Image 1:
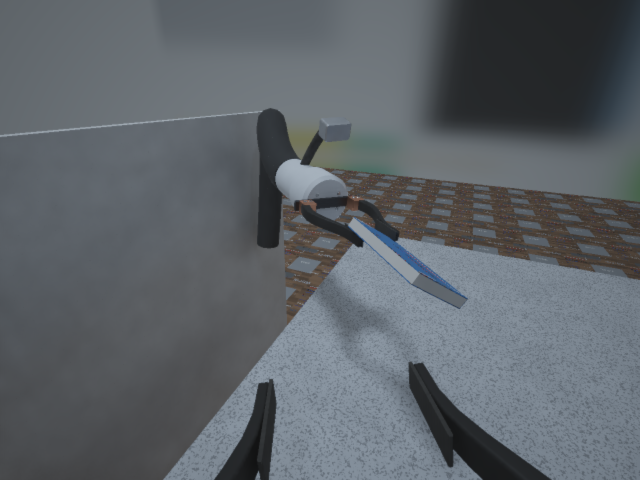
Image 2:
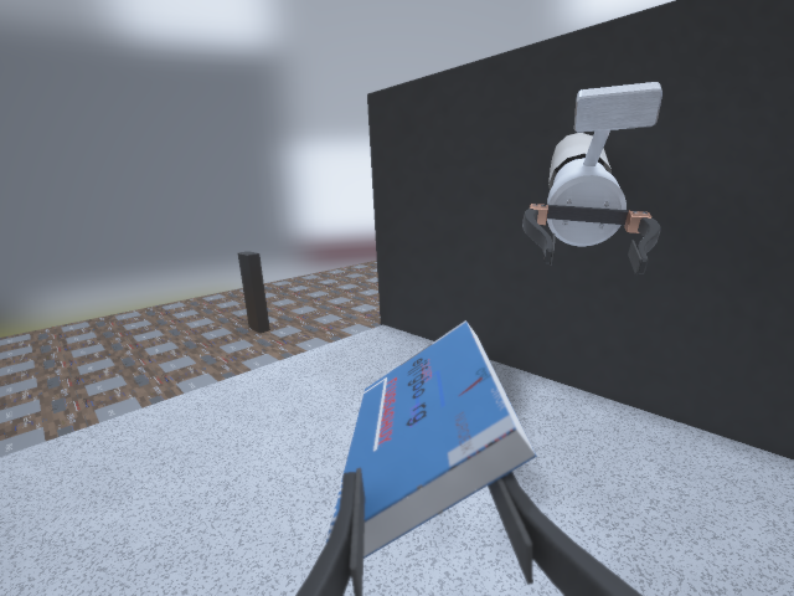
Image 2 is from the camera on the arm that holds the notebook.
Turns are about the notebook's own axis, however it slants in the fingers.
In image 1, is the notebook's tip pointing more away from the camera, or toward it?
Toward

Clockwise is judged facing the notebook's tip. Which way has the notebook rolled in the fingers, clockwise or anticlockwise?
Clockwise

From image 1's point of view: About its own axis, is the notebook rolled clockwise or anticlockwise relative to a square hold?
Clockwise
